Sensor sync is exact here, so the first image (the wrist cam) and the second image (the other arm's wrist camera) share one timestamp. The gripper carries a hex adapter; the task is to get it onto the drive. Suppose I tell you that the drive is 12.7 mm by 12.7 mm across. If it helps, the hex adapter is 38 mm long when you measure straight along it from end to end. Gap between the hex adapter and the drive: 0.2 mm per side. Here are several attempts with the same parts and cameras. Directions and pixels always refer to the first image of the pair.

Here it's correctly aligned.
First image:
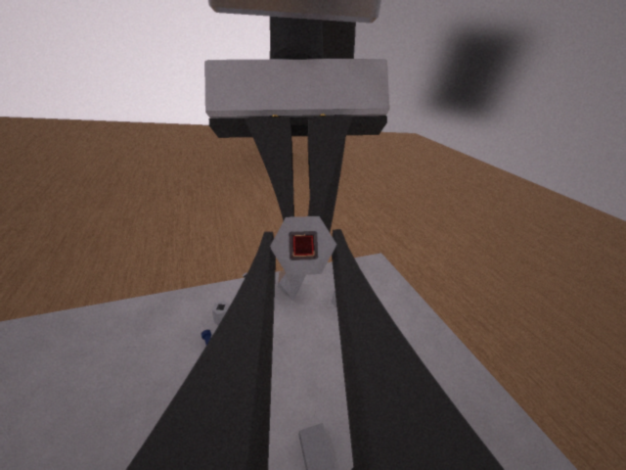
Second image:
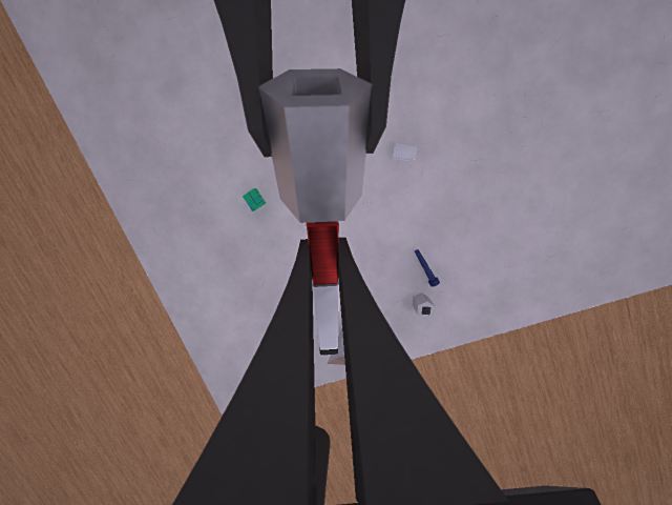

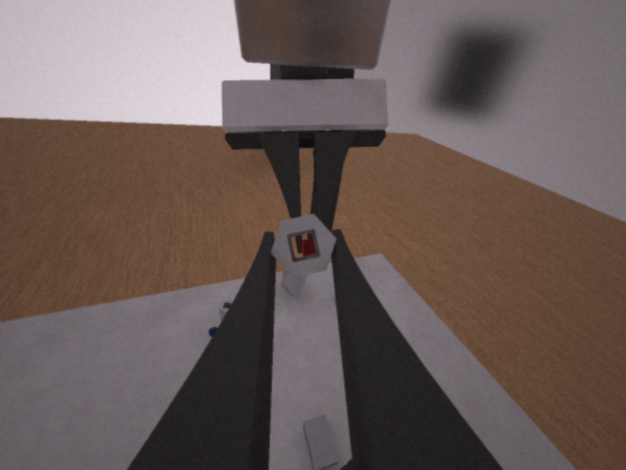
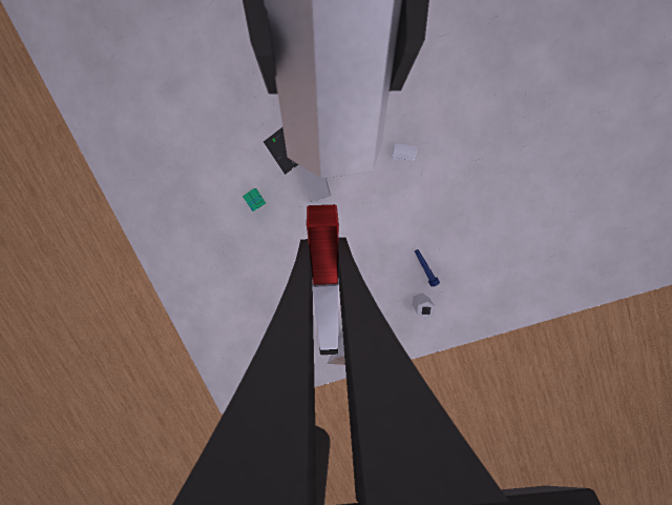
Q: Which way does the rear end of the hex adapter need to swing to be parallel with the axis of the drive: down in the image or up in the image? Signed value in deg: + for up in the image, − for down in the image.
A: 0

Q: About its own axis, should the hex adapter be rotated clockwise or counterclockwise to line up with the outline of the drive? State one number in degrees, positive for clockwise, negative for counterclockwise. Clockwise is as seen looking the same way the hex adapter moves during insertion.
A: 10
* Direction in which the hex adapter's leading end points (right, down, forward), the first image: [-0.04, 0.04, 1.00]

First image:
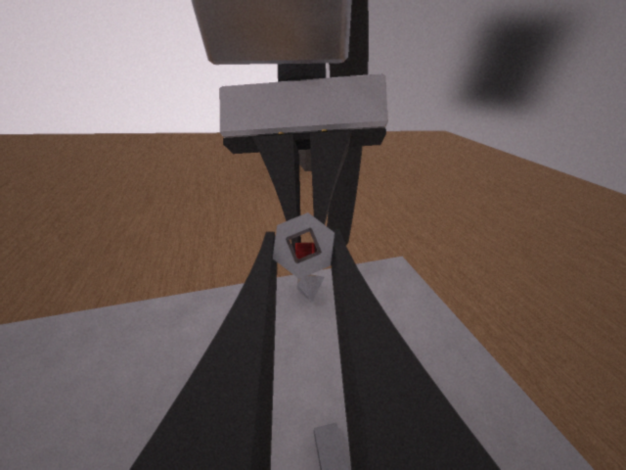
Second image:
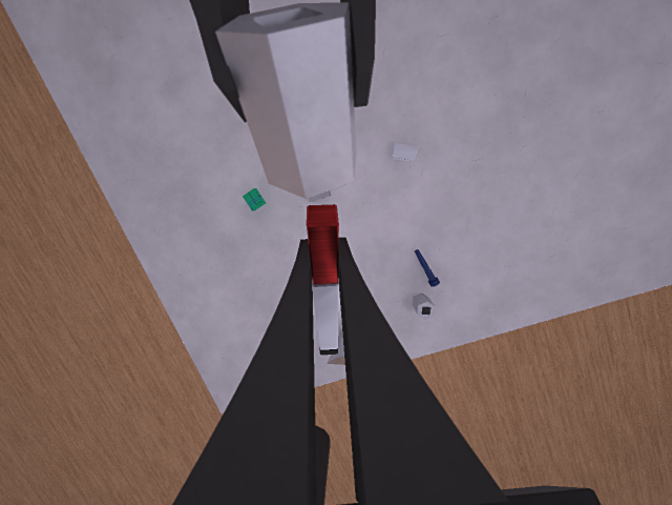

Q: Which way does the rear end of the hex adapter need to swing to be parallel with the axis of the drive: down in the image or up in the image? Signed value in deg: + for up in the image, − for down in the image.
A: 0

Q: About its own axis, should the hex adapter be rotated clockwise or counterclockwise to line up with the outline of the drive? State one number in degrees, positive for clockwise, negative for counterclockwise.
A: 20
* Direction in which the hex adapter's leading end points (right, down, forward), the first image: [-0.04, 0.04, 1.00]

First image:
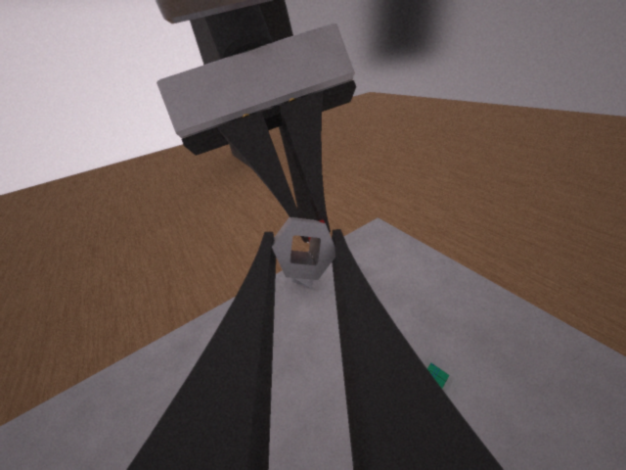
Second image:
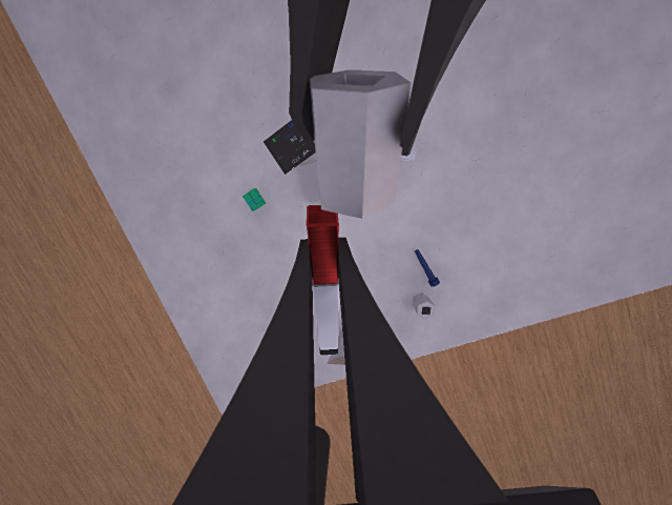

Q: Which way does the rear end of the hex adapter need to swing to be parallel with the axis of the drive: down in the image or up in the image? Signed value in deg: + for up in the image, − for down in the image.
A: 6

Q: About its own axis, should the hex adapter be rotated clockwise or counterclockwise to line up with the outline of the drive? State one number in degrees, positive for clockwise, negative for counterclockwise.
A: -27
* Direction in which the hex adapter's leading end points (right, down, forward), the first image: [-0.13, -0.11, 0.99]

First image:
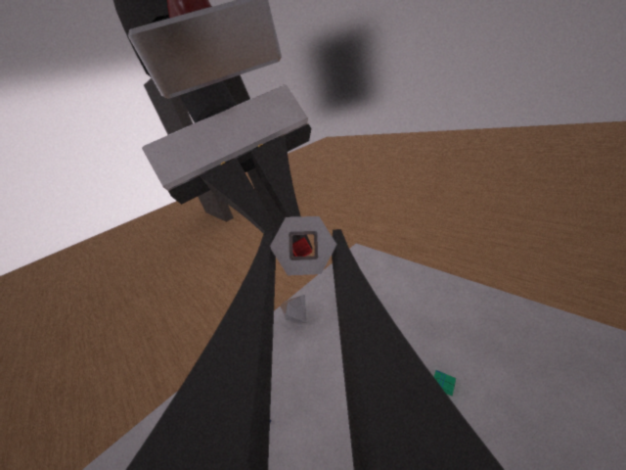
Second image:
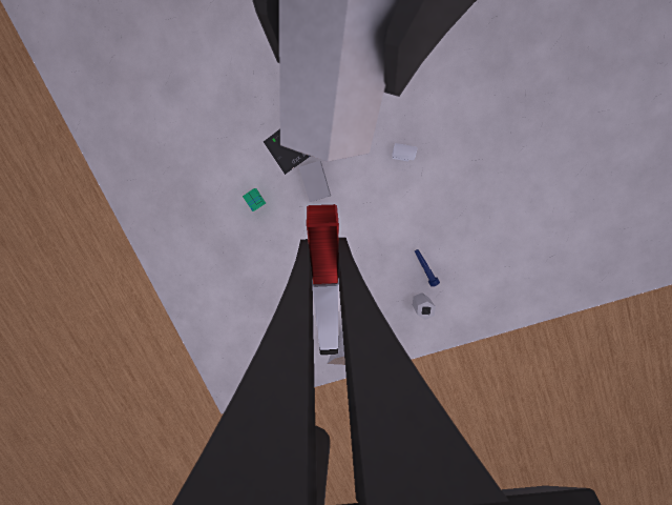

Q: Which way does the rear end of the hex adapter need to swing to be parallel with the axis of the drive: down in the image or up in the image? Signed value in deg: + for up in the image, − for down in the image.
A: 8

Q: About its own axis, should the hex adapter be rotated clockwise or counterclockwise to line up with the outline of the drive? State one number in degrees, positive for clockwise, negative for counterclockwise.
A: -29
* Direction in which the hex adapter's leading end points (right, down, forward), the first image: [-0.04, 0.04, 1.00]

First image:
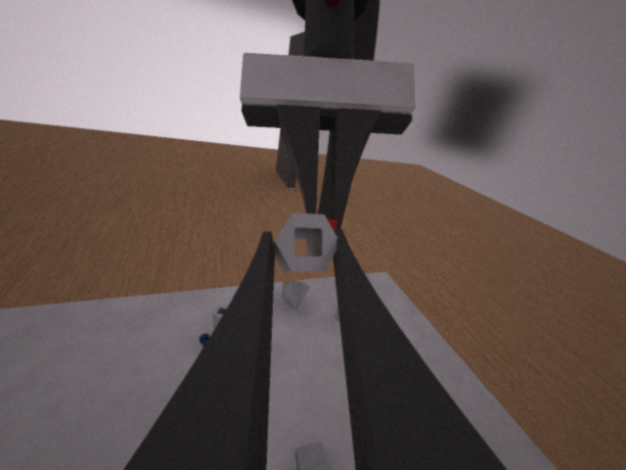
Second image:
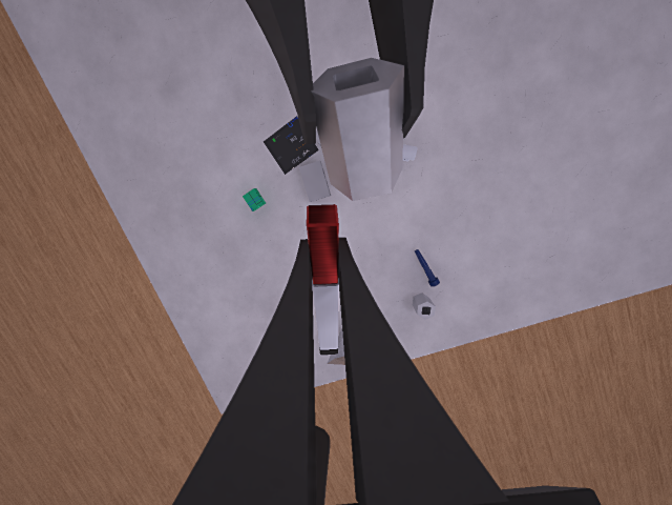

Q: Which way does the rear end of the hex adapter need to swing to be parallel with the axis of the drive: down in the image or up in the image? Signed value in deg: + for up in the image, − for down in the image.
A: -1

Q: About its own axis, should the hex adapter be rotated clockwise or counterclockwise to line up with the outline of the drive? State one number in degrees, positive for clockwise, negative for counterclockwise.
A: 2
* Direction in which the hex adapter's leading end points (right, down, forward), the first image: [-0.23, 0.15, 0.96]
